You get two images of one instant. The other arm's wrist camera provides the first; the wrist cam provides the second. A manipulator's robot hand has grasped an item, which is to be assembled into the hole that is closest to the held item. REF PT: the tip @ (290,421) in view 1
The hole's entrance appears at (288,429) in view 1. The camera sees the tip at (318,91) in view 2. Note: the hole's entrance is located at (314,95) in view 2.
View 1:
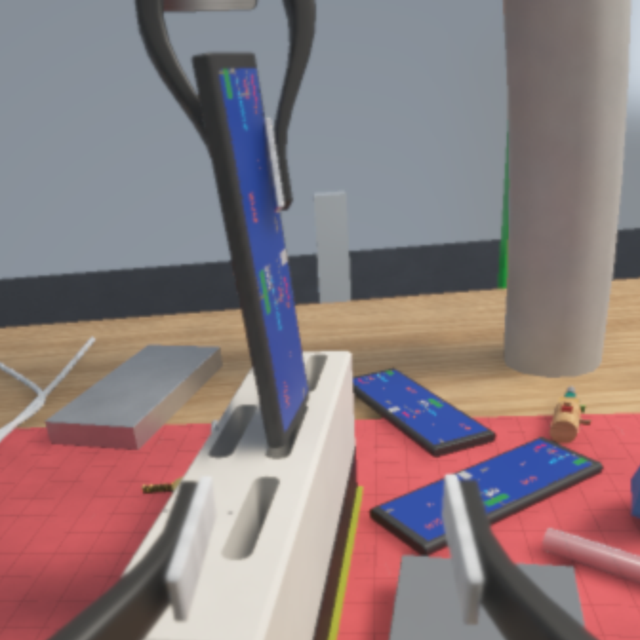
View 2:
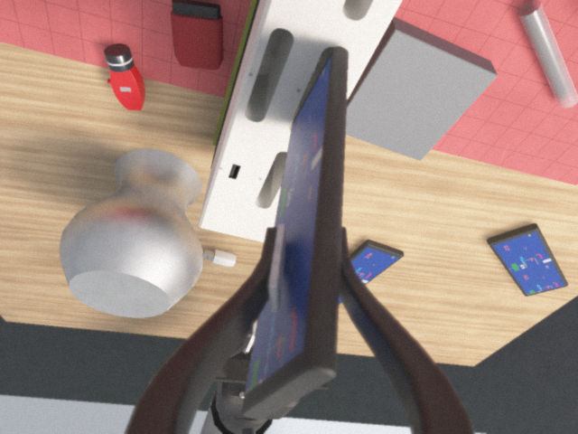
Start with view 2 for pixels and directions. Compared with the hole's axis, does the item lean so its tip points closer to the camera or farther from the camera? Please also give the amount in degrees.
farther, 1°
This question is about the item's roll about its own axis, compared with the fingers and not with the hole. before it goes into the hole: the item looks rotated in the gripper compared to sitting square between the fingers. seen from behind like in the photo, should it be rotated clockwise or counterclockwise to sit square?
counterclockwise
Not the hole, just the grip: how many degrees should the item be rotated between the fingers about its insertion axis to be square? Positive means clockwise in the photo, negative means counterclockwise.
-27°
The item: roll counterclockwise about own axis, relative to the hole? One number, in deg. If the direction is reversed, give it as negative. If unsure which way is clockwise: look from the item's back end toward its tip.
-4
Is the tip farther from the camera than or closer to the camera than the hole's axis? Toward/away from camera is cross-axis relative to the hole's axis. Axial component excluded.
closer
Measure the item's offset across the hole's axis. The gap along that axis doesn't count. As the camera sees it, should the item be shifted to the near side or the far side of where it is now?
the far side
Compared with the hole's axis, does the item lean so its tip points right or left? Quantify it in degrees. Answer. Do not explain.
right, 4°
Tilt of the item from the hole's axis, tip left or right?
right
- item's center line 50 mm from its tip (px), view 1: (270,308)
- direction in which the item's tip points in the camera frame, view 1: [0.15, 0.87, 0.46]
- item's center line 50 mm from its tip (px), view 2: (309,163)
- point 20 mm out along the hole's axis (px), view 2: (314,121)
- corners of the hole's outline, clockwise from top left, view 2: (325,44), (347,52), (305,137), (286,131)
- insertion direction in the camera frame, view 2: [0.04, -0.77, 0.63]
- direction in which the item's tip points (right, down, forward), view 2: [0.11, -0.76, 0.65]
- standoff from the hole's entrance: 2.0 mm
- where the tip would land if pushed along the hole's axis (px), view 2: (318,88)
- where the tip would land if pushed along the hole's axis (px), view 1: (290,425)
